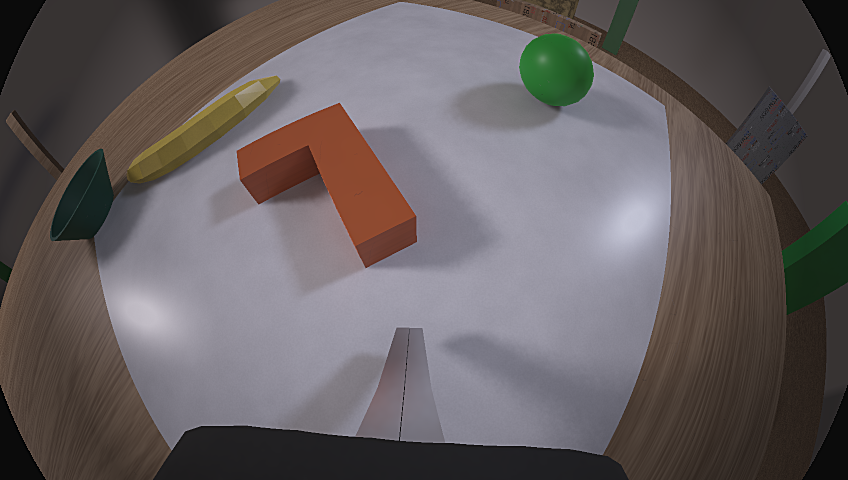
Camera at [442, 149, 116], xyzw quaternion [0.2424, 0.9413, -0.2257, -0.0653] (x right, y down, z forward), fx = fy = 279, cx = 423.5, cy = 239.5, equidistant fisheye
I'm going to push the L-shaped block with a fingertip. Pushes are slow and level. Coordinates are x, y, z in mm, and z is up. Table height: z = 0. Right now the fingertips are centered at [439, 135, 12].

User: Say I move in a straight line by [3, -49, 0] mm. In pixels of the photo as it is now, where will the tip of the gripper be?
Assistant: [351, 235]

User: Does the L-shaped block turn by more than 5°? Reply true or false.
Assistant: false
